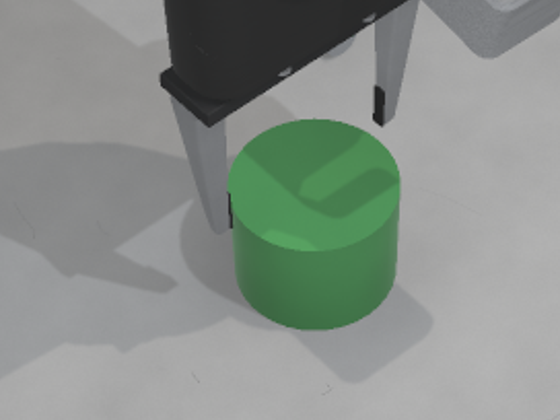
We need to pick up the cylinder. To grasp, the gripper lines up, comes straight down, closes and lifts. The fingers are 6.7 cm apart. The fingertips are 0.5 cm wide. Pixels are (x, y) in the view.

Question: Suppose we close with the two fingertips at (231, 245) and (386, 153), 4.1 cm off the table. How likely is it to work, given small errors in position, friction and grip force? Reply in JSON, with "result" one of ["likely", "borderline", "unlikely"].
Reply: {"result": "borderline"}
